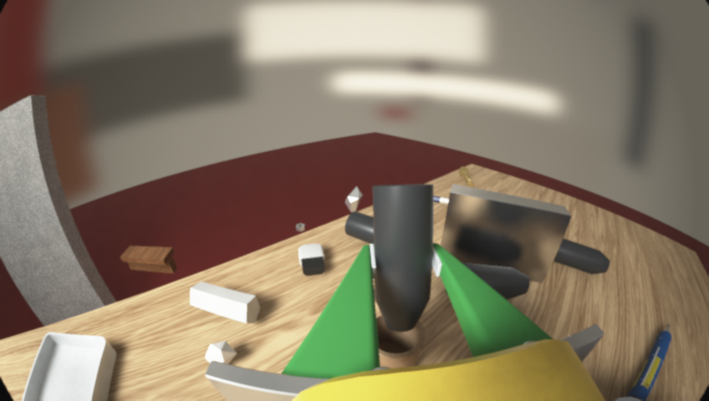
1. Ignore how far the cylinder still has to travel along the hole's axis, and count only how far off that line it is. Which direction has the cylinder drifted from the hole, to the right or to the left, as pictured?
It has drifted to the right.
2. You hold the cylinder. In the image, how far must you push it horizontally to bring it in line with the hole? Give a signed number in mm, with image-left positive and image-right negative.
+2.4 mm
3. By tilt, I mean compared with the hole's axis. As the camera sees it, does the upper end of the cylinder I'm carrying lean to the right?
No
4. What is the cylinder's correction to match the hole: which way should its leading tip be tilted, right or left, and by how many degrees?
Left, 7.0 degrees
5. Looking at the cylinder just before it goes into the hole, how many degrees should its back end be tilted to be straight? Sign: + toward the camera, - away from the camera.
+19.6°
